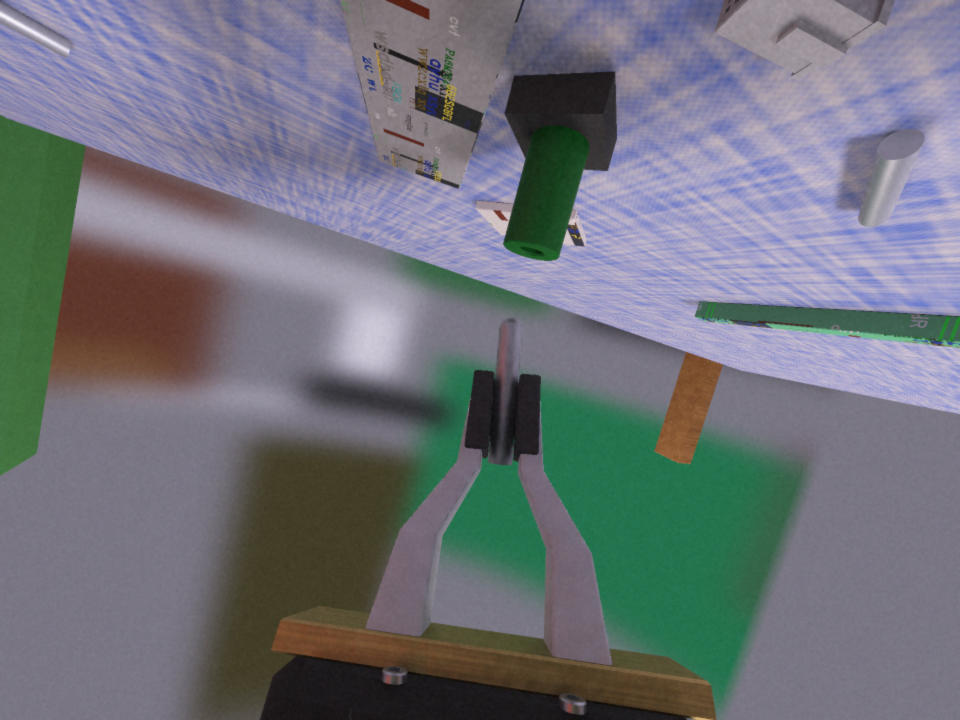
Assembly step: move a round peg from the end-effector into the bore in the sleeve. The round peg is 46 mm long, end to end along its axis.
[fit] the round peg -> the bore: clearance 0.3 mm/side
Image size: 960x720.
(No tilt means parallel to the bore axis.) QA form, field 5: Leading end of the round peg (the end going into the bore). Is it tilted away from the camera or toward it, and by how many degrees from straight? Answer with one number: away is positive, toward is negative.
12°
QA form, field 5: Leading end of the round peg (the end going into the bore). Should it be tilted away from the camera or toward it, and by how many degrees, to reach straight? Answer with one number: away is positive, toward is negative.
-12°
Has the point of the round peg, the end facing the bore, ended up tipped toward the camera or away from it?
Away from it
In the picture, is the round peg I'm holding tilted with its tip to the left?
Yes
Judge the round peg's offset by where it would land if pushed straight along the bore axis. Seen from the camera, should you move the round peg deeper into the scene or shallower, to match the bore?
Deeper
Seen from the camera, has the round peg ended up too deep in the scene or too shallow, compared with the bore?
Too shallow
